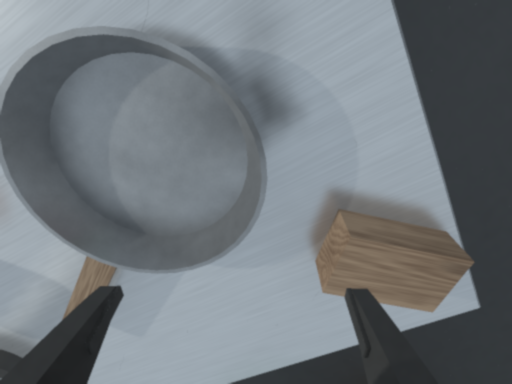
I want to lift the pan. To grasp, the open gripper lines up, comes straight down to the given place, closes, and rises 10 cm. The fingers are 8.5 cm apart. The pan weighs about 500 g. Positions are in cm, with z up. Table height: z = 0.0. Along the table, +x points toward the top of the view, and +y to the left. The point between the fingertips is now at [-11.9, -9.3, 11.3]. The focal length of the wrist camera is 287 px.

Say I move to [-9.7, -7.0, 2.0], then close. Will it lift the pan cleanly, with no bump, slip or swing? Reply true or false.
false
